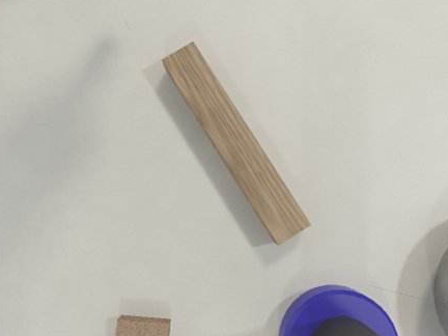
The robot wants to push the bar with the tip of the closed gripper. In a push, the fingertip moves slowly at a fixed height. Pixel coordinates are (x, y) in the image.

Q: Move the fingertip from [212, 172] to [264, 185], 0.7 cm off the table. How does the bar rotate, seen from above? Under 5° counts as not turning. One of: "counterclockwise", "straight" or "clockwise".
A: counterclockwise
